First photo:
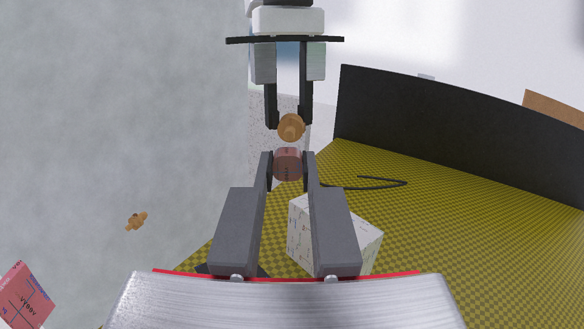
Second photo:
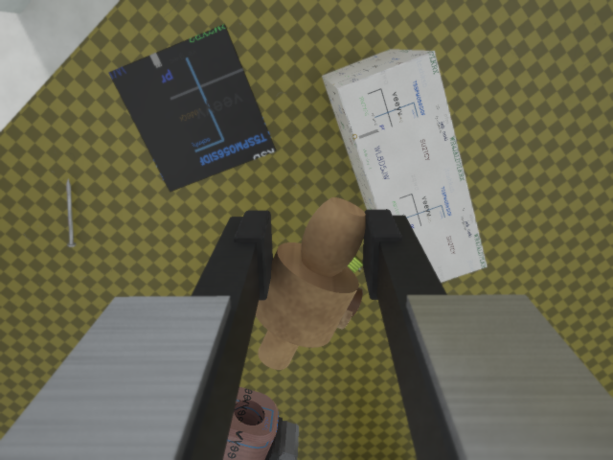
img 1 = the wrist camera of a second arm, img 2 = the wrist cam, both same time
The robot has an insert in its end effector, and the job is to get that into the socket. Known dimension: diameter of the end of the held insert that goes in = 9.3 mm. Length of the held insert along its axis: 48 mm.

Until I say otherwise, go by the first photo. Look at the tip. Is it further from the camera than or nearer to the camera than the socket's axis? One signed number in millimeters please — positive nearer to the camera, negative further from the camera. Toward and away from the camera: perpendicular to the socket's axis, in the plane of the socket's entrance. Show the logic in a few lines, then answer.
The first photo: tip at (288, 136), socket at (289, 157)
The second photo: tip at (273, 358), socket at (249, 412)
Let g be the gap along the axis, d the offset away from the first photo's camera, and s the offset to the right in the first photo
s ≈ -0.6 mm
In the first photo it looks 17.3 mm out along the axis: 0.46 g - 0.89 d = 17.3
In the second photo it looks 15.0 mm out along the axis: 0.72 g + 0.68 d + 0.13 s = 15.0
Solving: g = 26.4 mm, d = -5.8 mm
So: +5.8

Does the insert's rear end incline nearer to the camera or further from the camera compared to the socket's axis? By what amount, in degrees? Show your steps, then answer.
Tip at (288, 136)
30 mm back along its center line: (291, 124)
If it were straight, that would be at (289, 123)
The difference has a component of 0.8 px further from the camera
At about 1.01 px/mm, that's 0.8 / 1.01 = 0.8 mm
Its rear end leans asin(0.8 / 30) = 2° that way, so its tip points nearer to the camera
So: 2 degrees further

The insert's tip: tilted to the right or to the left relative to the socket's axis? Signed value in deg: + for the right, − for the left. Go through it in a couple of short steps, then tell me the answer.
Tip at (288, 136)
30 mm back along its center line: (291, 124)
If it were straight, that would be at (289, 123)
The difference has a component of 2.3 px to the right
At about 1.08 px/mm, that's 2.3 / 1.08 = 2.1 mm
Its rear end leans asin(2.1 / 30) = 4° that way, so its tip points to the left
So: -4
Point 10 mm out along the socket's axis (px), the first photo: (289, 151)
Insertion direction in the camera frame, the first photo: [0.00, 0.48, -0.88]
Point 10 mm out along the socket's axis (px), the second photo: (259, 388)
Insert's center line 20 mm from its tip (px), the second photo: (302, 299)
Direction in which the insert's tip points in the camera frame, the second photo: [-0.40, 0.85, 0.33]
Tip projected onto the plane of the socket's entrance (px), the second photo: (245, 426)
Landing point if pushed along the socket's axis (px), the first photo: (288, 150)
